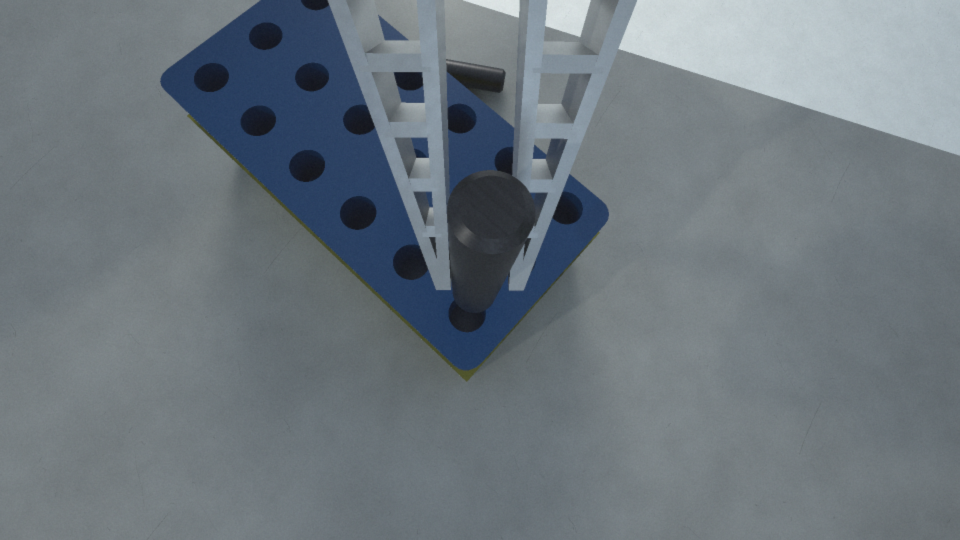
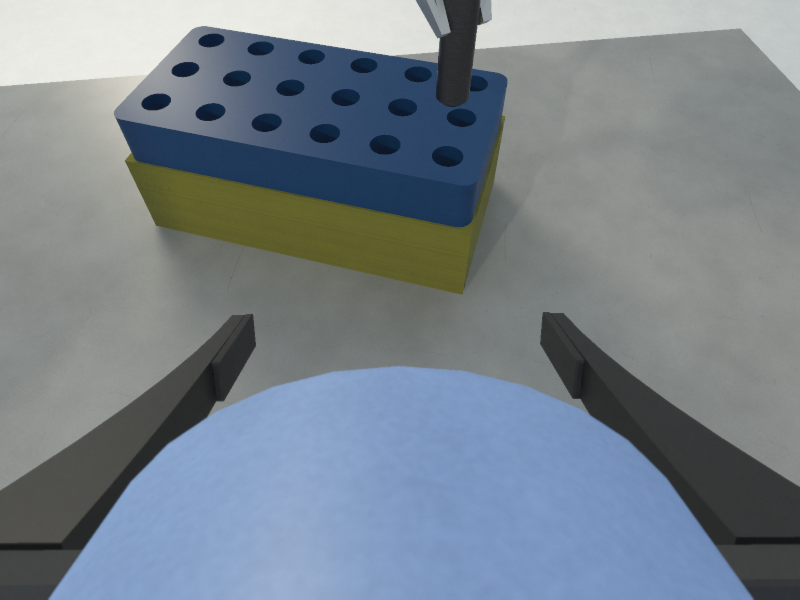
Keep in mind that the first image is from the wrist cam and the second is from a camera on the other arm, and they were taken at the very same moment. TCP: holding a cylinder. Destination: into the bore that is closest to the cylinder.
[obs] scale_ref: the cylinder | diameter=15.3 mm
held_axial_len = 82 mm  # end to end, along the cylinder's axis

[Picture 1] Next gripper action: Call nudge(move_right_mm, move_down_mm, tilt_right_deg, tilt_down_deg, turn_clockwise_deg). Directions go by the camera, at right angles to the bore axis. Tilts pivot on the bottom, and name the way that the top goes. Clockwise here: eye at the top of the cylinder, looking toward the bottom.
nudge(-1.9, 3.4, 0, -1, 0)

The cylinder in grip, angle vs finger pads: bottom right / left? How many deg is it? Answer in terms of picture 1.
left, 3°

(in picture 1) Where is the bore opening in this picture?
(467, 313)

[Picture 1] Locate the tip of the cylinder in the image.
(474, 292)

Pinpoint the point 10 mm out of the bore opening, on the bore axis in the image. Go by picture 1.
(467, 309)

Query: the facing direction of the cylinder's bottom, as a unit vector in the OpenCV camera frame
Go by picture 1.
[-0.05, 0.23, 0.97]

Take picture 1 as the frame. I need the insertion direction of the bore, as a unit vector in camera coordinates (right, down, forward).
[-0.05, 0.24, 0.97]

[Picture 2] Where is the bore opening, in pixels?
(447, 156)

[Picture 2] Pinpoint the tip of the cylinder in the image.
(451, 99)

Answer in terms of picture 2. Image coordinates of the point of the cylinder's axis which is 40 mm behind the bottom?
(460, 13)

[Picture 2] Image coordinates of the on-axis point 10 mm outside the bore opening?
(449, 139)

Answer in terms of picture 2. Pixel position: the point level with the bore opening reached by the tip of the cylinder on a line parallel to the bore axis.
(447, 151)

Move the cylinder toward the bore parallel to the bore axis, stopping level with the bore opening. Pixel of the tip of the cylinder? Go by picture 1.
(471, 305)
